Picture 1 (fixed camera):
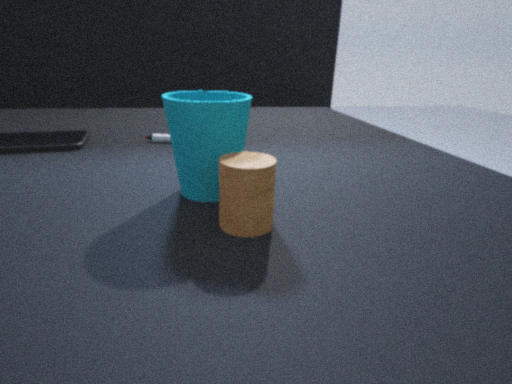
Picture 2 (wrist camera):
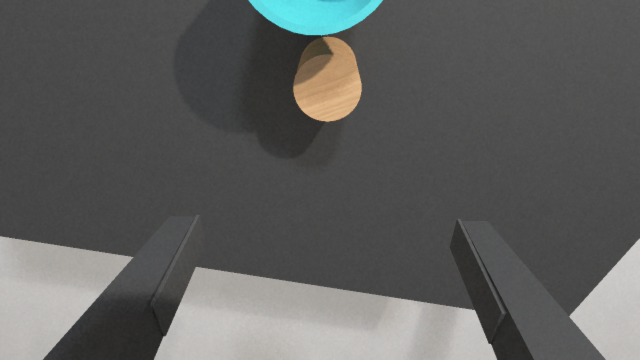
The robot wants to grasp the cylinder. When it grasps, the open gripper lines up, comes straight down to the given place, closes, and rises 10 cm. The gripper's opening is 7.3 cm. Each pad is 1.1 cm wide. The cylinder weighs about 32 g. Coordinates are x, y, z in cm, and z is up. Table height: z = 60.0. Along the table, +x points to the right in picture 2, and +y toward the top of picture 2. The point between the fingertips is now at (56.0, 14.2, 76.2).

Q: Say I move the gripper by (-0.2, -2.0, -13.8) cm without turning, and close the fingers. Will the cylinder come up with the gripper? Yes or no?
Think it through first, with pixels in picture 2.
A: Open fingertips: (269, 115) and (381, 116)
Their height above the table: 2.4 cm
Way in: clear.
Between the pads: nothing. They close 0.1 cm to the side of it.
Answer: No

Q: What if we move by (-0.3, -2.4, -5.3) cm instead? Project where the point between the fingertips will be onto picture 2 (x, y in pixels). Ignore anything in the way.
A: (320, 194)

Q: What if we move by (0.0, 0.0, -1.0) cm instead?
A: (326, 210)

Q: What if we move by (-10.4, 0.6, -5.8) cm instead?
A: (84, 127)

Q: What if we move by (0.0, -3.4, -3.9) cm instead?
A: (327, 232)
